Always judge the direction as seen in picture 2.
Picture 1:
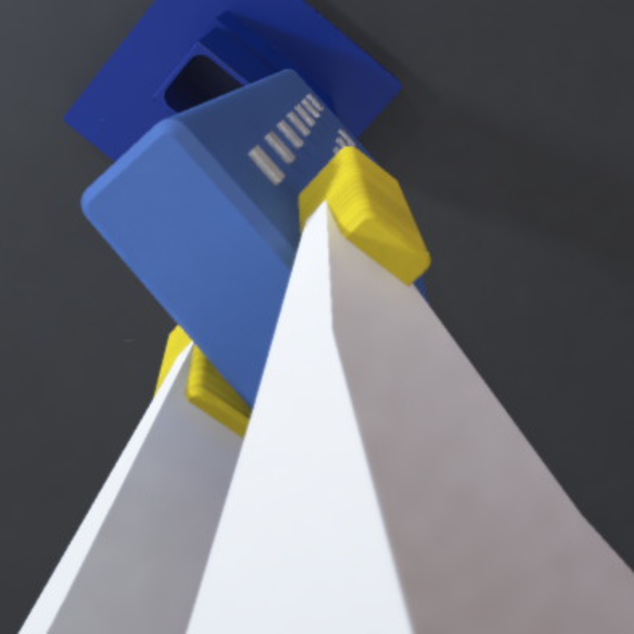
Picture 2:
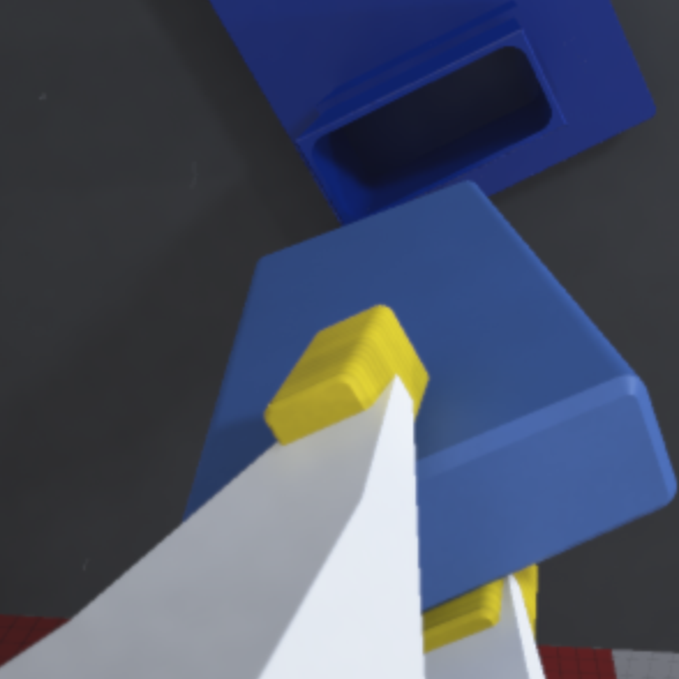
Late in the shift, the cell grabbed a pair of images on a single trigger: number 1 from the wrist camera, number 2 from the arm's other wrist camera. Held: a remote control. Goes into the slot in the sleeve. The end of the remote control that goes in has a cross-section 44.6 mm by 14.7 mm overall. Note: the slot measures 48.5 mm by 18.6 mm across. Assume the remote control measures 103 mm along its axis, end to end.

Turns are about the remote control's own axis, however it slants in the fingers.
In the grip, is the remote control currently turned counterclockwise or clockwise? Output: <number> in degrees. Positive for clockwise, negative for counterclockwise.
7
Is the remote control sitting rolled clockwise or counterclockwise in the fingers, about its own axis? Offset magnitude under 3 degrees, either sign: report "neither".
clockwise
